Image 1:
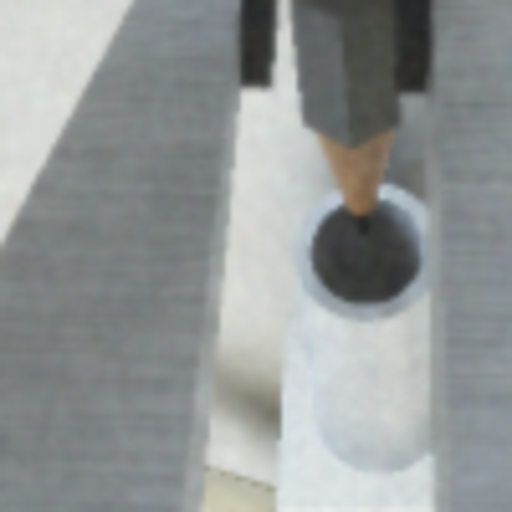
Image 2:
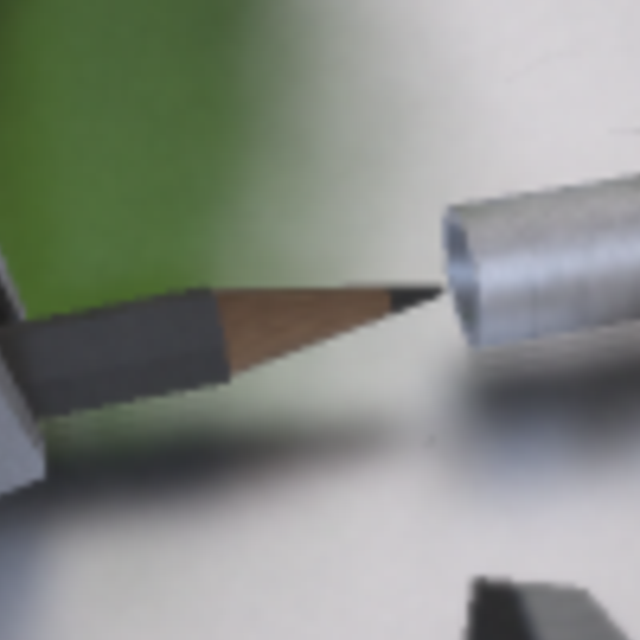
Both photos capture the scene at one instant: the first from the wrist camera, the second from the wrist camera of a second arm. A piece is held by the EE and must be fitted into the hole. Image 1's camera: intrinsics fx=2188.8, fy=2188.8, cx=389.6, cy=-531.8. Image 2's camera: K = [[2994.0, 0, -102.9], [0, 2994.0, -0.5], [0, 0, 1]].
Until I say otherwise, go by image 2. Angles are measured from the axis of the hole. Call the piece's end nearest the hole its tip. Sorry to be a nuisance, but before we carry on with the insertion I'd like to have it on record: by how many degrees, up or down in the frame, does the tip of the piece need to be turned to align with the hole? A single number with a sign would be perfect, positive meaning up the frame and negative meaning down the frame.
-1.6°
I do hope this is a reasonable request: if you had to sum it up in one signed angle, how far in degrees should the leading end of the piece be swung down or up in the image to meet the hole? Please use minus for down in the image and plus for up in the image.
-1.6°
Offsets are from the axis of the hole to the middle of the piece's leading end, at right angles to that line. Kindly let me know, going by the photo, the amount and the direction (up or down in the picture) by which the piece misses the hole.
Down, 0.7 mm
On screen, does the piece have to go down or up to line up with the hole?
Up
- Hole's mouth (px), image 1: (367, 250)
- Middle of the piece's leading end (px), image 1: (363, 231)
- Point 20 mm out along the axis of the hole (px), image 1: (355, 112)
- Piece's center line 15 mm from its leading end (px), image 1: (354, 121)
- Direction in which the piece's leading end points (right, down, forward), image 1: [0.03, 0.75, 0.66]
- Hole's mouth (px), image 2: (461, 277)
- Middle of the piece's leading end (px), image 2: (444, 289)
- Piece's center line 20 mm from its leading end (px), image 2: (191, 339)
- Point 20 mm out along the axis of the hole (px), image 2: (208, 319)
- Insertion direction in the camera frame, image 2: [0.99, -0.16, 0.04]
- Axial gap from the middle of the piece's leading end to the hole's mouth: 1.5 mm
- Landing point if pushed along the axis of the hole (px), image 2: (462, 286)
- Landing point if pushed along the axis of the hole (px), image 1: (364, 240)
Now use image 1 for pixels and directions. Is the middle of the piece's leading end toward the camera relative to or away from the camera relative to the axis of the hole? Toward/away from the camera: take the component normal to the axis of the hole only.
Away
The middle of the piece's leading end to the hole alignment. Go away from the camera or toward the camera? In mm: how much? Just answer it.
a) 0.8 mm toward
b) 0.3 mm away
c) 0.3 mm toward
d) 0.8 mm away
a
